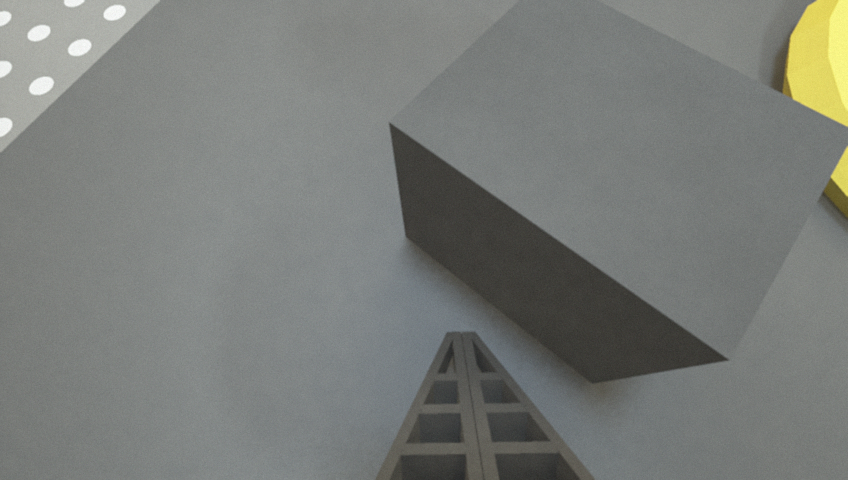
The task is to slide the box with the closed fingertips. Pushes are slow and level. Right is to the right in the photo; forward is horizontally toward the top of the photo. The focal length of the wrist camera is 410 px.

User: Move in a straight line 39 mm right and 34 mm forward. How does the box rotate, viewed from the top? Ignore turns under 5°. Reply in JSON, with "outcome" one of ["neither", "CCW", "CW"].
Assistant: {"outcome": "CCW"}
